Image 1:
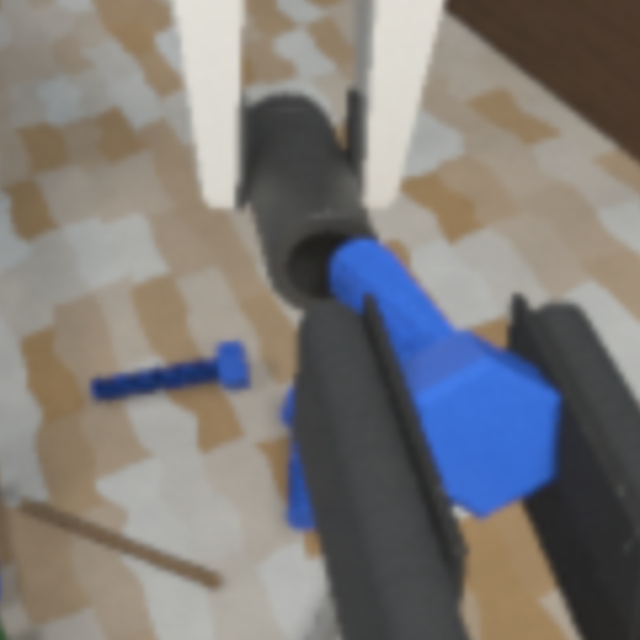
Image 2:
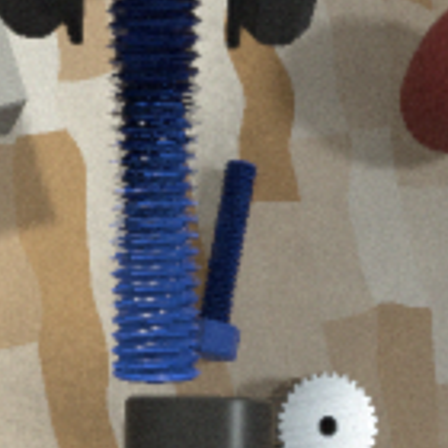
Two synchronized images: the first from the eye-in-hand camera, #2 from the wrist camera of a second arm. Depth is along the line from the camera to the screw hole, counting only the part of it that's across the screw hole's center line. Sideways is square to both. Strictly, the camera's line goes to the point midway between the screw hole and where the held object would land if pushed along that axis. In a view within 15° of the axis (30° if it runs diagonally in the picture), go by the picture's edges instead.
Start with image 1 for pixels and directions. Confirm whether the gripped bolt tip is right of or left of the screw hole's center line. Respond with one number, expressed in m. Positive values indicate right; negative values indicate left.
0.004

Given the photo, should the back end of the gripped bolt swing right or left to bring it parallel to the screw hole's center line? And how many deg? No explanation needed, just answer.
left, 5.6°

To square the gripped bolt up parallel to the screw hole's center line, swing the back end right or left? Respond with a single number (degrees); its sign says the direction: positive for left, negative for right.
5.6

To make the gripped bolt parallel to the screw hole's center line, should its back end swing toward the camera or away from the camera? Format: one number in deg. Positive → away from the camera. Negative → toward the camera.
11.8

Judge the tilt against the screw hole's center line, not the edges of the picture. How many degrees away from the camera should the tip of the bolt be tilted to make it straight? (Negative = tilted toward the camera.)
-11.8°
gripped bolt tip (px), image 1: (363, 272)
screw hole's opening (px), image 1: (325, 265)
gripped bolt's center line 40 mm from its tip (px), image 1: (463, 409)
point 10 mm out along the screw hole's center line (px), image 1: (340, 312)
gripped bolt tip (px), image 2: (155, 376)
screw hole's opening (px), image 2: (200, 398)
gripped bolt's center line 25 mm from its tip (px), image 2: (154, 75)
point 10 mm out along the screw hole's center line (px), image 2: (203, 284)
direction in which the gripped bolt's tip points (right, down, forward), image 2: [-0.01, 0.96, 0.28]
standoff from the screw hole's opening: 0.002 m
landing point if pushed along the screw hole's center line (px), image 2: (155, 397)
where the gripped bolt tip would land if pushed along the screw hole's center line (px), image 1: (360, 263)
